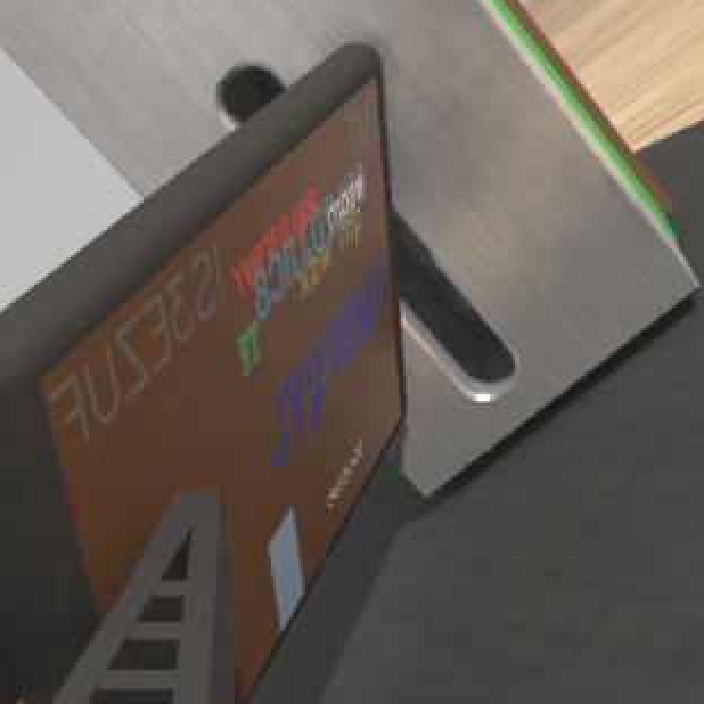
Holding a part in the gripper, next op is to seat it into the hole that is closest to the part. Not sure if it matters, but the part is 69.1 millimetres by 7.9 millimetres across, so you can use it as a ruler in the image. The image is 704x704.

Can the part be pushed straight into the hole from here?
No. Swing the part's back end 12 degrees to the right and 8 degrees toward the top of the picture, pivoting on its tip. Roll it 39 degrees anticlockwise, as seen from its back end. Then push it straight in.

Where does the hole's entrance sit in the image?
(375, 241)

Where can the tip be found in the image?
(374, 247)

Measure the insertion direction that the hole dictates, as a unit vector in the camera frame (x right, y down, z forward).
[-0.03, -0.44, 0.90]

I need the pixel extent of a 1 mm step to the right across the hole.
5.6

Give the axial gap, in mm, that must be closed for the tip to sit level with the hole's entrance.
Hard to tell from nearly end-on: roughly 0 to 17 mm. A side view would settle it.

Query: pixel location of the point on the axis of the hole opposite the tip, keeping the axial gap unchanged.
(372, 247)

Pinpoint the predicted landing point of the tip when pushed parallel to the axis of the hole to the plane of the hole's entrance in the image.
(377, 240)

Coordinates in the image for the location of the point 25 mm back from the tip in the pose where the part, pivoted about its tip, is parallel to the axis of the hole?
(361, 284)
